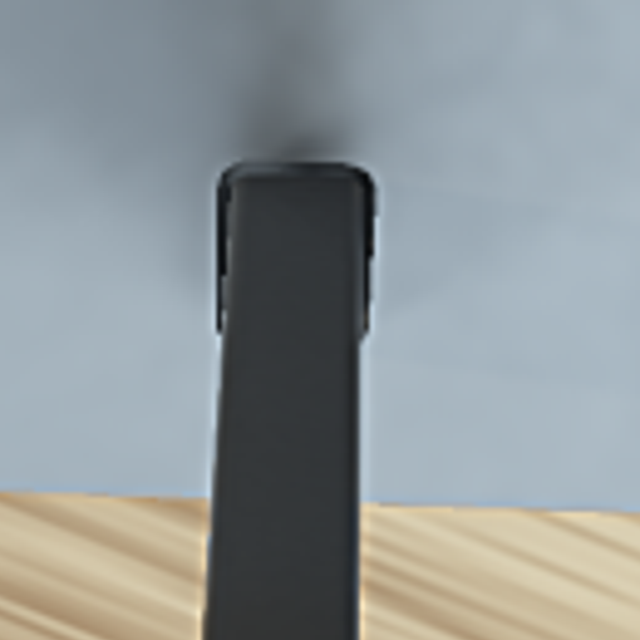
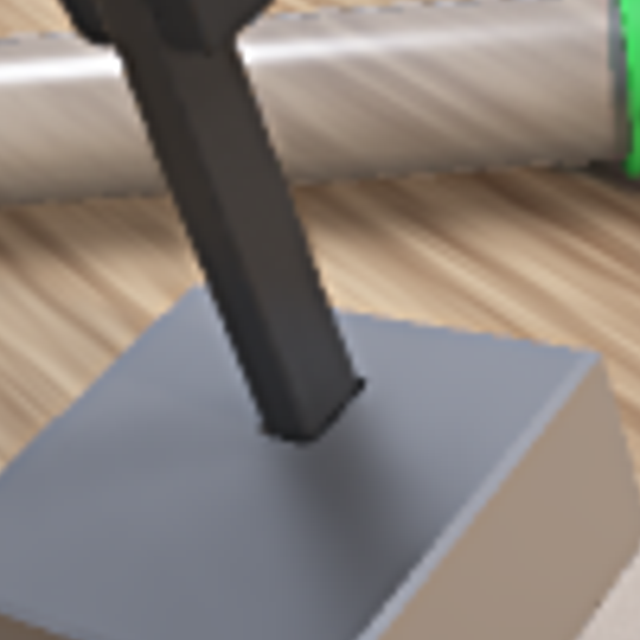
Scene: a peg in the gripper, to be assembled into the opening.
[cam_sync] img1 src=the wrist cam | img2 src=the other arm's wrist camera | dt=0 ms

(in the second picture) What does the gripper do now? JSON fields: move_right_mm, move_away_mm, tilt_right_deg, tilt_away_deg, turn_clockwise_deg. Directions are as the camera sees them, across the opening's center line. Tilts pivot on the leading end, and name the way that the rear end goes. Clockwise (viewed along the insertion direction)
{"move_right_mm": 0.0, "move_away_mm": 0.0, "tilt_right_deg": 0, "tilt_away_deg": 0, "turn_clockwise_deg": 0}
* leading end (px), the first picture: (294, 261)
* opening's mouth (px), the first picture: (294, 259)
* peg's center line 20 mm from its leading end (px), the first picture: (284, 542)
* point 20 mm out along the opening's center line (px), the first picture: (285, 540)
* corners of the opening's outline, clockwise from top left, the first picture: (217, 159), (378, 164), (367, 353), (215, 348)
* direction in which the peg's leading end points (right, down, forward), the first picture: [0.03, -0.72, 0.70]
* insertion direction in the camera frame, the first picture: [0.03, -0.72, 0.69]
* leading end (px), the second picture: (312, 404)
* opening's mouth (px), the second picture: (312, 406)
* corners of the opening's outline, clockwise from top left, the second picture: (313, 367), (372, 378), (312, 446), (251, 433)
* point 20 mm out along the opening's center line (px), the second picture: (242, 223)
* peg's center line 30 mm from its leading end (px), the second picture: (204, 121)
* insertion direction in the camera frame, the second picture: [0.24, 0.86, 0.45]
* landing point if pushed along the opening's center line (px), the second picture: (312, 405)
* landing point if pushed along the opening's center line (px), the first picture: (294, 259)
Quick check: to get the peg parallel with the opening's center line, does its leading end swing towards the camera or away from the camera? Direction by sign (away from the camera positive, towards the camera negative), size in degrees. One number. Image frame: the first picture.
0
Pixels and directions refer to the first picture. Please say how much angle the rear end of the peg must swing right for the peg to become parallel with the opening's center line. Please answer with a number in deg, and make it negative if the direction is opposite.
0
